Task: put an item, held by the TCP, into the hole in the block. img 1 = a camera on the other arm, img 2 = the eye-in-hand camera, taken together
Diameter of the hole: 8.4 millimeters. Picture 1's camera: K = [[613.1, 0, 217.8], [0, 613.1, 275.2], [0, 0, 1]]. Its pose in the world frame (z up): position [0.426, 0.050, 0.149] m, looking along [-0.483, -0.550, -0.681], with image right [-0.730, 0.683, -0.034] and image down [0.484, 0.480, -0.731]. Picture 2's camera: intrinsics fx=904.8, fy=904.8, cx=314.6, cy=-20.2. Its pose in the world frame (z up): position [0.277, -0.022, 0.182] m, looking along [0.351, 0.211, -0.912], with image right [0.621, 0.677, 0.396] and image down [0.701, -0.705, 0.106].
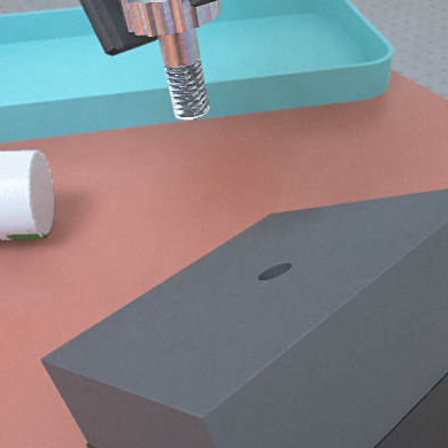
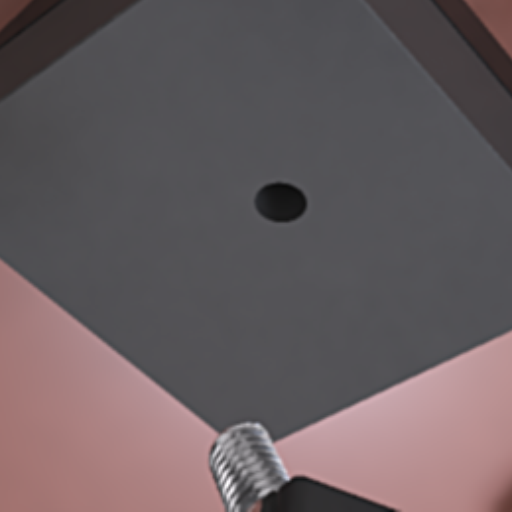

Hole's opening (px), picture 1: (274, 271)
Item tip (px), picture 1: (192, 112)
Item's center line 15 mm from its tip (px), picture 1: (178, 44)
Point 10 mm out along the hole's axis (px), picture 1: (257, 232)
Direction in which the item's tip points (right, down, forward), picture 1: [0.15, 0.74, 0.66]
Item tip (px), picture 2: (238, 449)
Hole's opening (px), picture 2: (280, 202)
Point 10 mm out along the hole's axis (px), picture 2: (275, 249)
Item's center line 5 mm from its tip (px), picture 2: (251, 479)
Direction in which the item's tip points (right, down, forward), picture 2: [-0.37, -0.22, 0.90]
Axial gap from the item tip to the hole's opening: 0.040 m
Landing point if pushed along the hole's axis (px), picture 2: (268, 215)
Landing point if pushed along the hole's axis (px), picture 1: (263, 273)
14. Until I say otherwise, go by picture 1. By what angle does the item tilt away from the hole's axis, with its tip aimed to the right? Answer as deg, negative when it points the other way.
-12
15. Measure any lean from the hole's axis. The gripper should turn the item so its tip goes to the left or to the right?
So the tip goes to the right.
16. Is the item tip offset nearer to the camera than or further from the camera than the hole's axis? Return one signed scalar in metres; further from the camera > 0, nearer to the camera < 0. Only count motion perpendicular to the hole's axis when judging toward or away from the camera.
0.002
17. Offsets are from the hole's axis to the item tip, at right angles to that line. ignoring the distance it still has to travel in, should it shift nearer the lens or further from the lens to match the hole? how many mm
nearer the lens, 2 mm
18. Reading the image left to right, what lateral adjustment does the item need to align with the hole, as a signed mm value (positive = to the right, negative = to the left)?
+3 mm
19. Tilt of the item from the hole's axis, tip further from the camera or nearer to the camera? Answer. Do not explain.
Further
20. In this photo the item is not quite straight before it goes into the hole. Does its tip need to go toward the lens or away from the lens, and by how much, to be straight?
Toward the lens, 26°
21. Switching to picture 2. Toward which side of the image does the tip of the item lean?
Left
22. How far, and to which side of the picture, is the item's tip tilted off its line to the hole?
22° to the left
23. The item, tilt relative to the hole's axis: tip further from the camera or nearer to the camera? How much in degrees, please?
17 degrees further
